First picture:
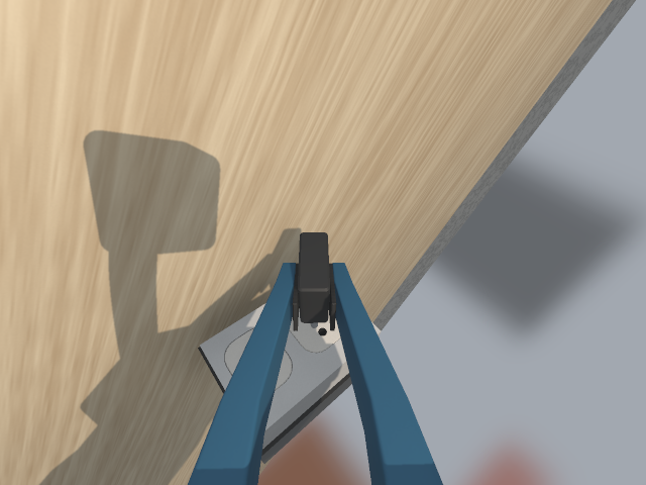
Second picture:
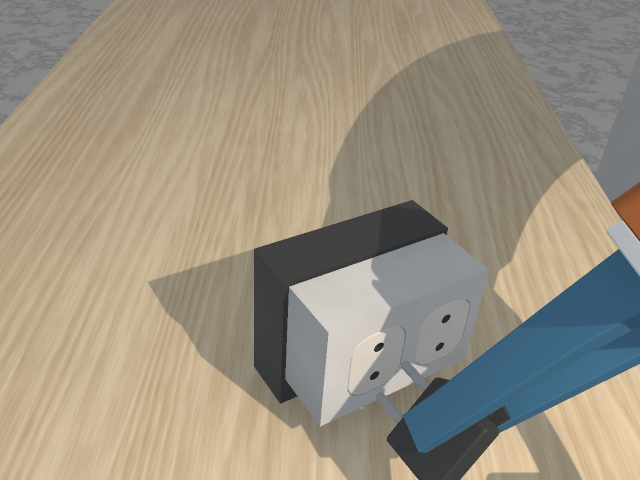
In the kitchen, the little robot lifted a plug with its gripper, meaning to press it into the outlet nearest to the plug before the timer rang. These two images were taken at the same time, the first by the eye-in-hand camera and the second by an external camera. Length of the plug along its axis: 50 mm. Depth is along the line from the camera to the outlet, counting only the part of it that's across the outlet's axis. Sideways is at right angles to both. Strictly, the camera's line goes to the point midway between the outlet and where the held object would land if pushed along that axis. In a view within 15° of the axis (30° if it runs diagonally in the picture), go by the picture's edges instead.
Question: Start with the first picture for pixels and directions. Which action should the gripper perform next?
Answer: Turn the plug 38° anticlockwise, as seen from its rear end. Then guide it straight in.
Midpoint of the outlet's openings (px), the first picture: (313, 320)
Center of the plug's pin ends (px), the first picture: (314, 310)
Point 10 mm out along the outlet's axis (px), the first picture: (313, 313)
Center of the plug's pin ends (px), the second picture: (391, 379)
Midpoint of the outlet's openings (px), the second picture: (376, 361)
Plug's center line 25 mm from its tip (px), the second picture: (426, 419)
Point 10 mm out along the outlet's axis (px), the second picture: (389, 375)
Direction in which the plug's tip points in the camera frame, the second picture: [-0.54, -0.55, 0.64]
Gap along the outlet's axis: 12 mm
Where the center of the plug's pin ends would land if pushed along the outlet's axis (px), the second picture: (375, 362)
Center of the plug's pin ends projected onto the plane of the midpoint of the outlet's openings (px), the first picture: (313, 320)
